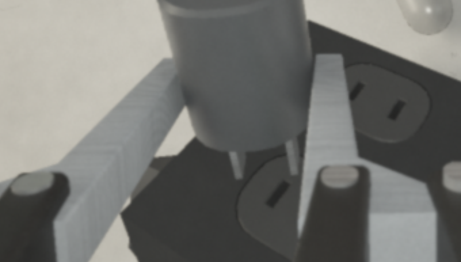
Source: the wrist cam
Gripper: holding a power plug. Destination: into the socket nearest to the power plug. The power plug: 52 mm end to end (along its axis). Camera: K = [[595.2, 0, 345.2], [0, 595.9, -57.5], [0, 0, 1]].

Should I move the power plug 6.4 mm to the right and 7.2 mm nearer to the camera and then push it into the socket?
No. Tilt the power plug's back end 3.2° to the right and 6.7° nearer to the camera, pivoting on its tip. Roll it 32.1° clockwise, as seen from its back end. Then make that move, and push it straight in.
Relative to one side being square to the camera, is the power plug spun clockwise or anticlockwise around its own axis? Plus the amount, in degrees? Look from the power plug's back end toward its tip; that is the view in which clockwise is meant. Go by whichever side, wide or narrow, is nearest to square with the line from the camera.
clockwise, 14.7°
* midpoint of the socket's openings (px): (300, 205)
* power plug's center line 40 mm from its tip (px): (239, 26)
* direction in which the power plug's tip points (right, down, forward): [0.09, 0.88, 0.47]
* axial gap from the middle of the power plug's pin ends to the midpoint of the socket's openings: 6.1 mm
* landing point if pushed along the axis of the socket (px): (270, 182)
